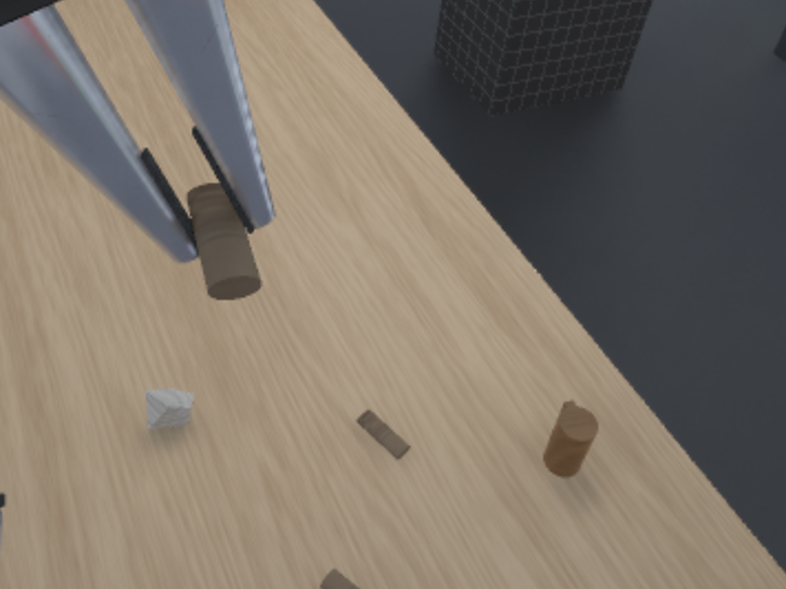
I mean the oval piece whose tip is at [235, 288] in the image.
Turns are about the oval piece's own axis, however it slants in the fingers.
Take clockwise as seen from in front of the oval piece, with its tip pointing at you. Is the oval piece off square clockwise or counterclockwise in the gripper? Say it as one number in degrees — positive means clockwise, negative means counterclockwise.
23
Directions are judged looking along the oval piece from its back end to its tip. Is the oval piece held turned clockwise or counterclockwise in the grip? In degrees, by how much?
Counterclockwise, 23 deg
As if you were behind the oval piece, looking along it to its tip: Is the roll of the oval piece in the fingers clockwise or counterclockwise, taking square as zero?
Counterclockwise
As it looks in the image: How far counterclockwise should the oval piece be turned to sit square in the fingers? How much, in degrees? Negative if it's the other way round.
23
